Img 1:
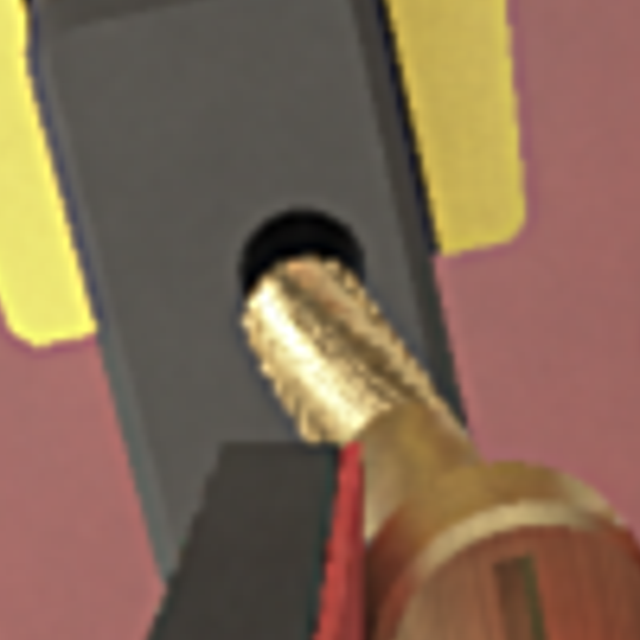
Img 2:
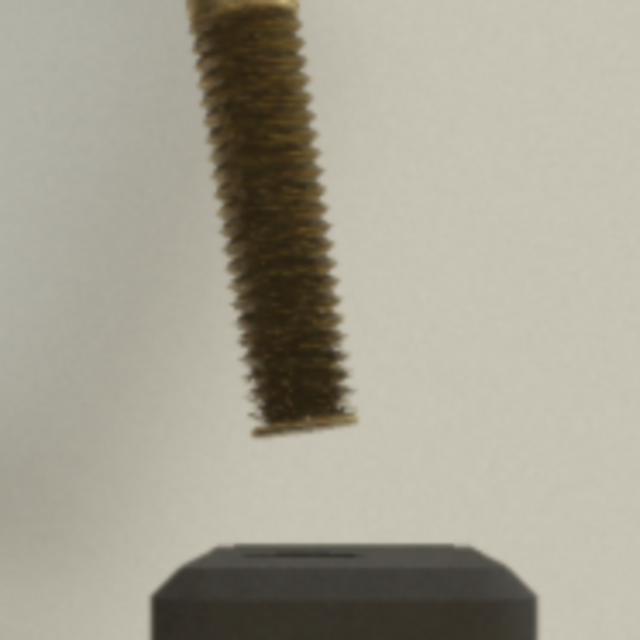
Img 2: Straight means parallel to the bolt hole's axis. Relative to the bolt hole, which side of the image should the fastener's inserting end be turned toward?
Left
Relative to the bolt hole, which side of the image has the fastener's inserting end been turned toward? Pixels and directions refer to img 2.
Right
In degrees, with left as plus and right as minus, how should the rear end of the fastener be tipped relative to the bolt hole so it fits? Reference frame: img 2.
-8°
